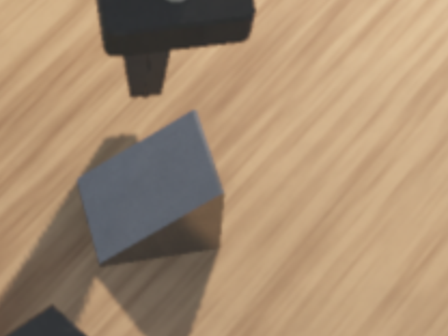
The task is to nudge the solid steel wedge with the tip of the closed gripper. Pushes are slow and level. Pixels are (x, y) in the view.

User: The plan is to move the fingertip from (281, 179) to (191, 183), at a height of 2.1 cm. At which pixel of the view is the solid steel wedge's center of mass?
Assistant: (165, 193)

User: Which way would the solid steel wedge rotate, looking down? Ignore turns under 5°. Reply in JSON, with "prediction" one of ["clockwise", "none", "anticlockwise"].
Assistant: {"prediction": "none"}
